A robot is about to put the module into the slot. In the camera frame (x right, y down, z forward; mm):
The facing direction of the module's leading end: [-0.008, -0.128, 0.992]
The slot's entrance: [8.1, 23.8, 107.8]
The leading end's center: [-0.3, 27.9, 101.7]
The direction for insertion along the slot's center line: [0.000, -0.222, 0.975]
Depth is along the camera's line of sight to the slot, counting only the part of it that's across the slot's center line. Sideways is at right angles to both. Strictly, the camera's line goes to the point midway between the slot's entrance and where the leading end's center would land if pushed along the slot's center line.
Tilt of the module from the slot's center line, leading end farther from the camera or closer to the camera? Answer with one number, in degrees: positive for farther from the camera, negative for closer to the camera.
5.4

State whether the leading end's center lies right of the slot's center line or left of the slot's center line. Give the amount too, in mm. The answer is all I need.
Left, 8.6 mm

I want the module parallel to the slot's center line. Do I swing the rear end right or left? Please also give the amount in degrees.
Left, 0.9 degrees

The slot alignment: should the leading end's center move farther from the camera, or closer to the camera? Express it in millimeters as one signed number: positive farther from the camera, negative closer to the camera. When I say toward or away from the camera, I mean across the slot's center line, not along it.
-2.0
